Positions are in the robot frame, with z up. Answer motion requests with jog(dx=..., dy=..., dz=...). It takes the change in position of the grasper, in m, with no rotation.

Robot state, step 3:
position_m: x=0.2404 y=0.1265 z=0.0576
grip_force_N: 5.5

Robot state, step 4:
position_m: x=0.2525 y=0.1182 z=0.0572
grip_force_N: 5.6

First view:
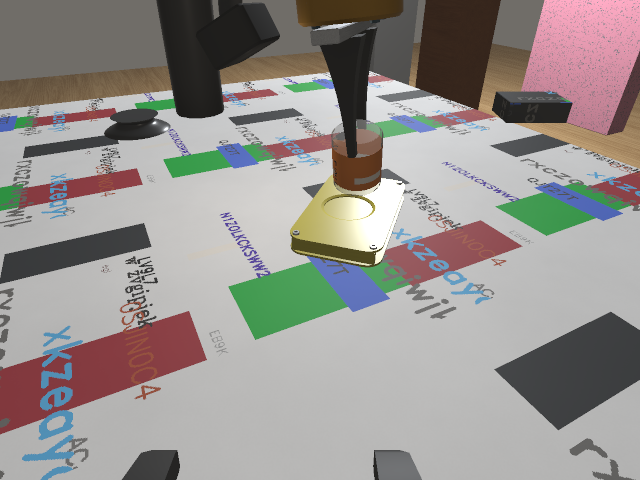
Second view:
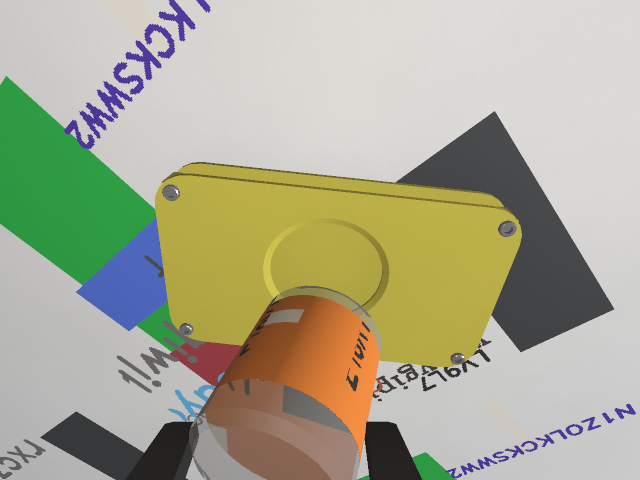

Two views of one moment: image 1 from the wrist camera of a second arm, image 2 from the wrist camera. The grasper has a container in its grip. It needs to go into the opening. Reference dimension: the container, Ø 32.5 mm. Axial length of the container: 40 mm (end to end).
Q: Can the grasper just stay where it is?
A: jog(dx=0.0000, dy=0.0000, dz=0.0000)
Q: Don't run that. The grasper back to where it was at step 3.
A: jog(dx=-0.0121, dy=0.0083, dz=0.0004)
